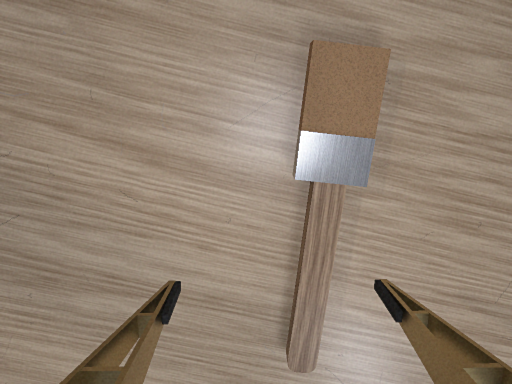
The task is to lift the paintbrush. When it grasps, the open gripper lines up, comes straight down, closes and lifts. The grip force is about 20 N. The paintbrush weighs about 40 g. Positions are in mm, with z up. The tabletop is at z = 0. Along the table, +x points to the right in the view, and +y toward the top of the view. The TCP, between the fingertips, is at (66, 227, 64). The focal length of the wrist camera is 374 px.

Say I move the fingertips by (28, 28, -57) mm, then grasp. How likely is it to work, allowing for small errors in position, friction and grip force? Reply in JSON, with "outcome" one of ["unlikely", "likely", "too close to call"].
{"outcome": "likely"}
